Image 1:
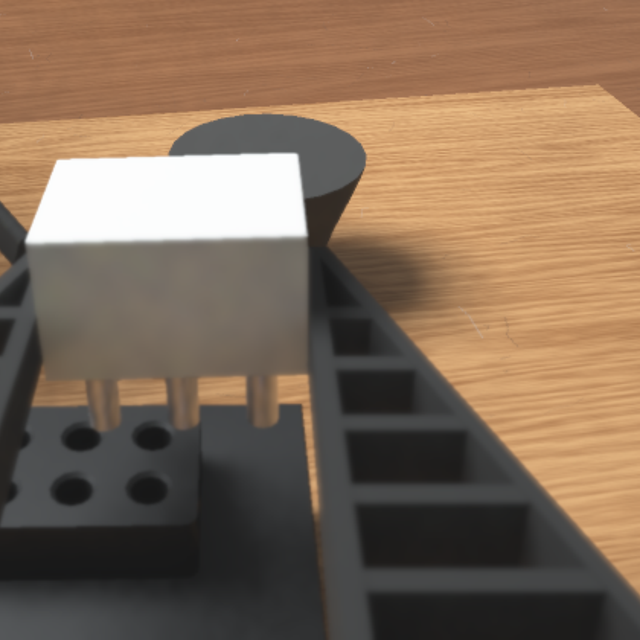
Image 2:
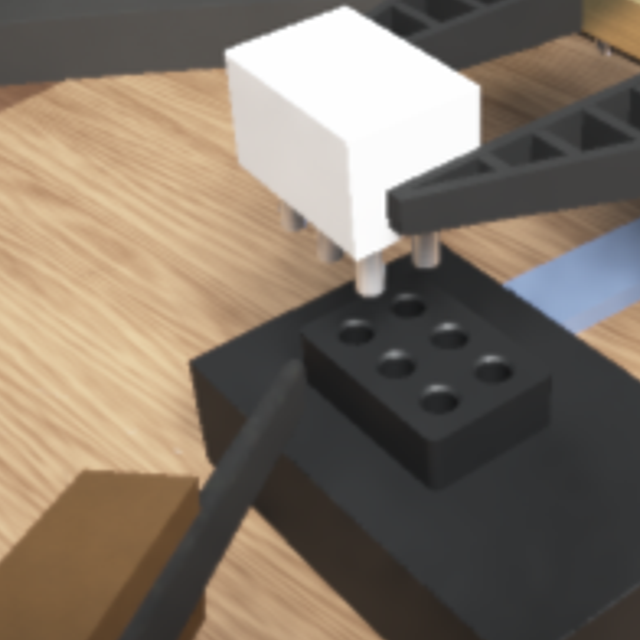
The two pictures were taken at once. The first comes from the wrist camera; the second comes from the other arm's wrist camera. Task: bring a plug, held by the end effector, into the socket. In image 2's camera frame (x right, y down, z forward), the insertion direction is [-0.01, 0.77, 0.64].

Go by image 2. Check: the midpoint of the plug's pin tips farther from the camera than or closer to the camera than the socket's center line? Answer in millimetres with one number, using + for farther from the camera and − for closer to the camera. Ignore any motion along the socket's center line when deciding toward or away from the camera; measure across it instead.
15
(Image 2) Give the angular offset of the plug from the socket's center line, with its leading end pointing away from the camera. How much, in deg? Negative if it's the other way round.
2.0
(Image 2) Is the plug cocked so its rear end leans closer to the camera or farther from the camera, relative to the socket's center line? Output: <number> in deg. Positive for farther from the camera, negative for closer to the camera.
-2.0
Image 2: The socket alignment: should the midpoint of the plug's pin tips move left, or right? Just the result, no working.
Right
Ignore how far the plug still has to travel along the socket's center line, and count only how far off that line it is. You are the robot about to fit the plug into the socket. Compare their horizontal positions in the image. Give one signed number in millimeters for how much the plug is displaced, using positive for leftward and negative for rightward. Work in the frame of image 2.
+10 mm
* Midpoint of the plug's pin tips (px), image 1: (186, 394)
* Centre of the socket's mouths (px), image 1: (78, 461)
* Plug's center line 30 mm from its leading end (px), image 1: (174, 229)
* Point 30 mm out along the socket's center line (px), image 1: (63, 311)
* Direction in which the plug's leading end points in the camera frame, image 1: [0.03, 0.89, 0.45]
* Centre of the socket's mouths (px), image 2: (423, 350)
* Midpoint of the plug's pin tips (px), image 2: (358, 241)
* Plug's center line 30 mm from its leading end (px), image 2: (348, 97)
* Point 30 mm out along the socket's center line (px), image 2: (417, 208)
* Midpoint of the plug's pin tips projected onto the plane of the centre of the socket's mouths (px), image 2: (363, 303)
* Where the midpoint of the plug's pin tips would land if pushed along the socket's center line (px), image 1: (188, 460)
